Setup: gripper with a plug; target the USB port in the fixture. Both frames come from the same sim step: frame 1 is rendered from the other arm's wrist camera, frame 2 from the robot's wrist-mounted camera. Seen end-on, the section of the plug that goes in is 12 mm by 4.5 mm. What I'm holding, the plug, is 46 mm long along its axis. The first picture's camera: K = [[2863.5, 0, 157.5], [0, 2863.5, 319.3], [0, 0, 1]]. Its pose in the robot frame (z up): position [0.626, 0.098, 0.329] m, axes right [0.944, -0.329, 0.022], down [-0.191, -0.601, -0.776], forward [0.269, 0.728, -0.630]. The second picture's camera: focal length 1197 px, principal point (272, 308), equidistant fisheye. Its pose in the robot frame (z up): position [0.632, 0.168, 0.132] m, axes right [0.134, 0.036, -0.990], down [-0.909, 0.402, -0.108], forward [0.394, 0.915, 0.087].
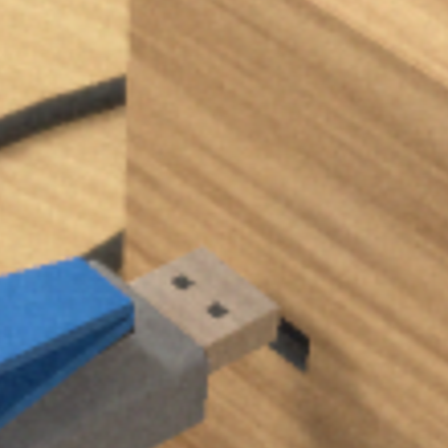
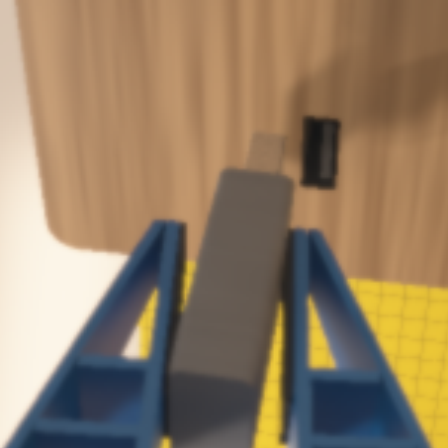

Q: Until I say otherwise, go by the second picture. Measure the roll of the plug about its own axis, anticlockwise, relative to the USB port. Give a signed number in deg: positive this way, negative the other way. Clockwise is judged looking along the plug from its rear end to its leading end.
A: -3
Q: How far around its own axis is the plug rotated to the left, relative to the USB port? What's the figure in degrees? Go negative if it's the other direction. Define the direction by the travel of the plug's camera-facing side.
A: -3
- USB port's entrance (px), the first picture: (267, 326)
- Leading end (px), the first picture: (240, 291)
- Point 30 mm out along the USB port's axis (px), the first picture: (40, 446)
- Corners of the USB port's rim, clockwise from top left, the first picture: (227, 276), (309, 337), (307, 375), (225, 315)
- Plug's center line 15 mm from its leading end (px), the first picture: (126, 350)
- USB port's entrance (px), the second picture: (320, 154)
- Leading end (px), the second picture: (267, 166)
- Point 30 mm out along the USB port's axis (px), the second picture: (292, 306)
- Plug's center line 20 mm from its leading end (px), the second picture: (244, 266)
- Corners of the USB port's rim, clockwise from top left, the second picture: (302, 115), (341, 119), (336, 191), (300, 187)
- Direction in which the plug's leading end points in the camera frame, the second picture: [0.13, -0.71, 0.69]
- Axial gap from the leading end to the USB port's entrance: 4 mm
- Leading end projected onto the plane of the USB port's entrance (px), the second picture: (271, 148)
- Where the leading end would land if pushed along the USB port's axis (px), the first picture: (271, 275)
